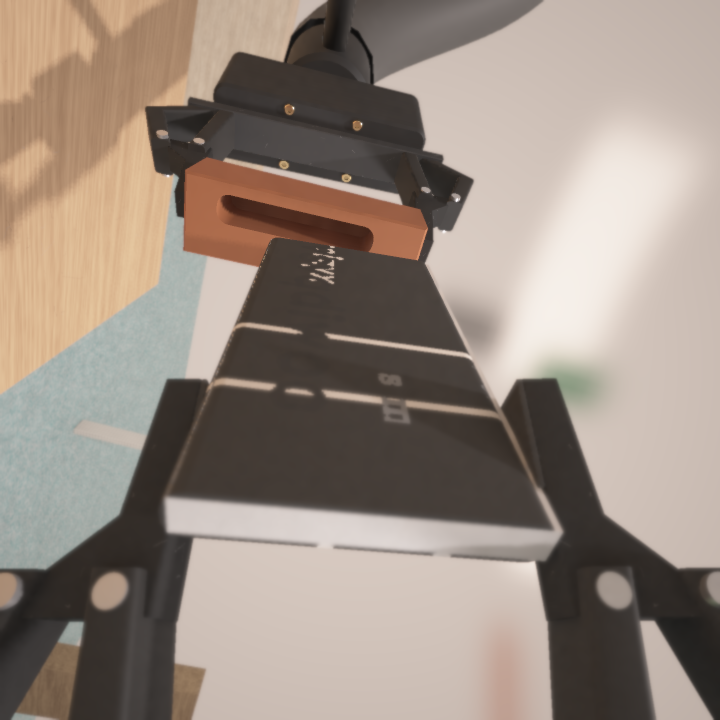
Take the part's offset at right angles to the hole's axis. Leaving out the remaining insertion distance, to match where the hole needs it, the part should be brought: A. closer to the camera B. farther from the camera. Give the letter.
A
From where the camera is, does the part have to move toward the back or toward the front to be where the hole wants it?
front
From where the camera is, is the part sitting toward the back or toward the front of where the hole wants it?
back
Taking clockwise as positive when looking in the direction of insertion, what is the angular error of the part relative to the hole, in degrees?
-3°
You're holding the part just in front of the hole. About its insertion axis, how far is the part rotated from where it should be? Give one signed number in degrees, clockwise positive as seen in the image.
-3°
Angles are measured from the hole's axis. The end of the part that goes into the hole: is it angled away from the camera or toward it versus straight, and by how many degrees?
Away from the camera, 2°
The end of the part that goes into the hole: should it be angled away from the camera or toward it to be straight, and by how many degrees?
Toward the camera, 2°
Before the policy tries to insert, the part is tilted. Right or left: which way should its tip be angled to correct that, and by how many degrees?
Right, 2 degrees
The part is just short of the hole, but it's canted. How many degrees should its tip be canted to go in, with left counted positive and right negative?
-2°
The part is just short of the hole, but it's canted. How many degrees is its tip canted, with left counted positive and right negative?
+2°
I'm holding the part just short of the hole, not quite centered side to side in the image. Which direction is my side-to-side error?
Rightward.
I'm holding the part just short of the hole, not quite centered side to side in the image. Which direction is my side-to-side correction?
Leftward.
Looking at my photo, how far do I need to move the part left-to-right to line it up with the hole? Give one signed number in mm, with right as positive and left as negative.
-21.2 mm
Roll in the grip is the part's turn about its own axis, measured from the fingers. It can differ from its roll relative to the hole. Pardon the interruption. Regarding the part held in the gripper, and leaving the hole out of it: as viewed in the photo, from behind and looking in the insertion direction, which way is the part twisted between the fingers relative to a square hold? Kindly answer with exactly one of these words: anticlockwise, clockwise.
clockwise
